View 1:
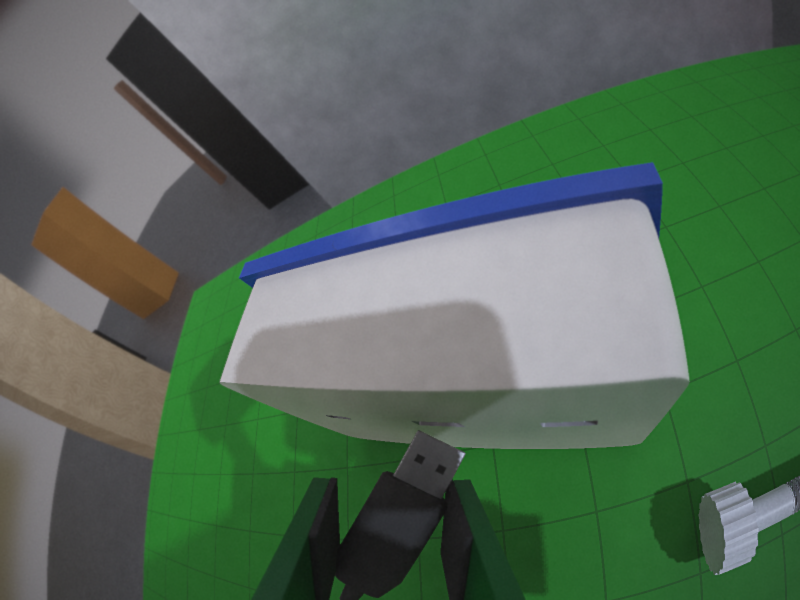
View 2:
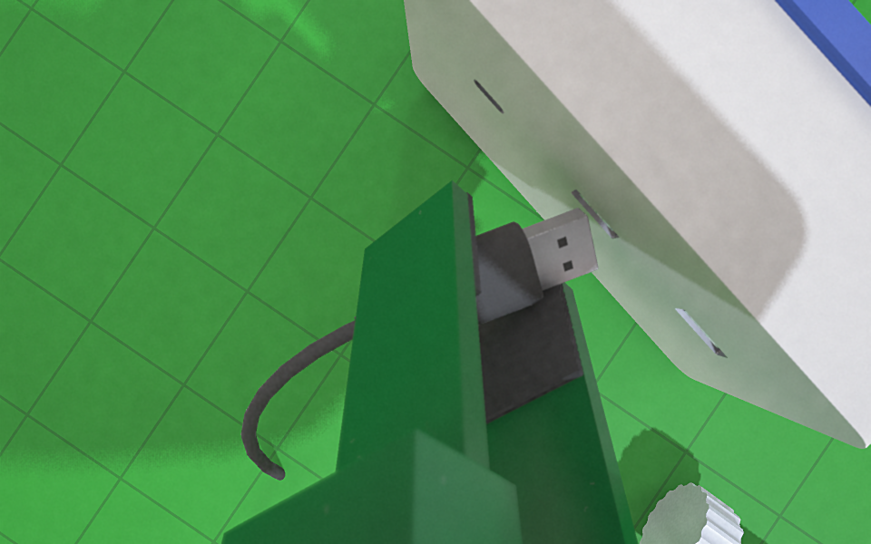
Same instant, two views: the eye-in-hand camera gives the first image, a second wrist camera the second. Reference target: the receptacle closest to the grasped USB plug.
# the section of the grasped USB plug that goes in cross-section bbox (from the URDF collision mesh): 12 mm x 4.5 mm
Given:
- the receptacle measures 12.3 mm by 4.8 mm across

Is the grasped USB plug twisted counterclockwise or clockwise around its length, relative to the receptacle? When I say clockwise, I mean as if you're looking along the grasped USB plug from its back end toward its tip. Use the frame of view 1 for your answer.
clockwise
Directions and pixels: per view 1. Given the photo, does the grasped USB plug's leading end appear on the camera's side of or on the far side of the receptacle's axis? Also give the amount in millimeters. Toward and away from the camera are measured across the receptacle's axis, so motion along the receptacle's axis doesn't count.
camera's side, 2.9 mm
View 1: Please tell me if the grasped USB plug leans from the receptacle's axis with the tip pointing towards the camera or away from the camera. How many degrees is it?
towards, 8.4 degrees
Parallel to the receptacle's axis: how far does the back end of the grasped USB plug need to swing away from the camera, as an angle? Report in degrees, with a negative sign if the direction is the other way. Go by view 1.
-8.4
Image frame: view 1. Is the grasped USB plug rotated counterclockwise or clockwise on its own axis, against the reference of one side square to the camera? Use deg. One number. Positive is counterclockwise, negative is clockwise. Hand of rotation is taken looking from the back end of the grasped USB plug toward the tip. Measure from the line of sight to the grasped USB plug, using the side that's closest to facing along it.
-5.1
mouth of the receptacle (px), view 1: (437, 424)
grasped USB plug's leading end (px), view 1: (441, 441)
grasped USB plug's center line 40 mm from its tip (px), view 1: (359, 581)
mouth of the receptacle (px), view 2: (594, 214)
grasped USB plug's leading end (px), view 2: (589, 238)
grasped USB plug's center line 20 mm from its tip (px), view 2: (490, 276)
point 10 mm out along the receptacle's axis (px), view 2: (555, 249)
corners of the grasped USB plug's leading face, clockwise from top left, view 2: (578, 206), (588, 215), (599, 269), (589, 259)
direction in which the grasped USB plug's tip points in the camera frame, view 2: [0.93, -0.36, 0.01]
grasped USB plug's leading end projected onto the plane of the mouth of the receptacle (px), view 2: (606, 223)
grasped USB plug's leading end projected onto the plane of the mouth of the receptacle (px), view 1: (444, 422)
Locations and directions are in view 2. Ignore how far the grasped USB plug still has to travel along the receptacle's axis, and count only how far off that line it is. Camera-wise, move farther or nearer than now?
Farther
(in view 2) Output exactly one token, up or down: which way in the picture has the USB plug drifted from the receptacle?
down
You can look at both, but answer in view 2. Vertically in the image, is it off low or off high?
Low
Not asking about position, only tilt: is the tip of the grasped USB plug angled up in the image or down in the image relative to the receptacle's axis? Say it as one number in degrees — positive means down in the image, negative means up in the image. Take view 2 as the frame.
+20.8
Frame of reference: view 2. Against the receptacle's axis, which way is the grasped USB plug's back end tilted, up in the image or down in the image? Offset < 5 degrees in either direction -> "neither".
up
